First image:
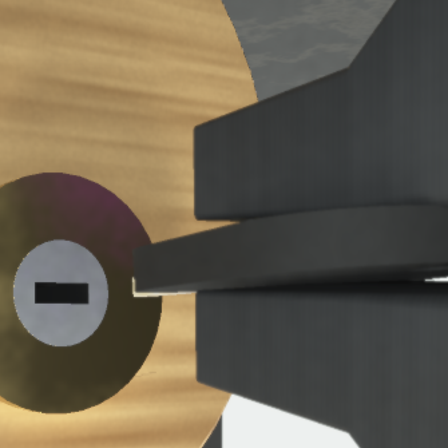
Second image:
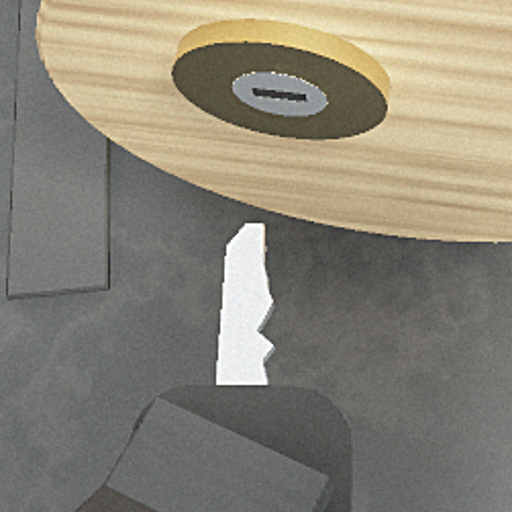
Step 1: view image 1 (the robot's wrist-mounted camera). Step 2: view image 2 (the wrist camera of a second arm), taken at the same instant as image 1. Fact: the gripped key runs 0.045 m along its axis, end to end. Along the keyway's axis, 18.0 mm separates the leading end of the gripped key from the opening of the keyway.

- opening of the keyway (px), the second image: (279,94)
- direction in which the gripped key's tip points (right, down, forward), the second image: [0.03, -0.92, 0.40]
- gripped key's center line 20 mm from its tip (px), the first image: (250,271)
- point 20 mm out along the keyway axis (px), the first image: (154,286)
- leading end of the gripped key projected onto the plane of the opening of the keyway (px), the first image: (60,293)
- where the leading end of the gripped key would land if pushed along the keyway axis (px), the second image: (281,95)
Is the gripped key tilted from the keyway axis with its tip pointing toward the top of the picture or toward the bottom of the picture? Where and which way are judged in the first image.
down
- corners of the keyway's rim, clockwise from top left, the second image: (251,87), (305,93), (307,102), (253,95)
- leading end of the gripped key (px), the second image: (256,225)
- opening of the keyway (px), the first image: (62,293)
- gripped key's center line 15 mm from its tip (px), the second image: (248,346)
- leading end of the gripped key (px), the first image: (141,287)
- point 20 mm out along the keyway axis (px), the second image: (251,239)
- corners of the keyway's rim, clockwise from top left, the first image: (34,282), (88,283), (88,304), (34,303)
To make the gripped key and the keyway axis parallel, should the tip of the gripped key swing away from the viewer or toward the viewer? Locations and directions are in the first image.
toward
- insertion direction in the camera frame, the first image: [-0.50, 0.01, 0.87]
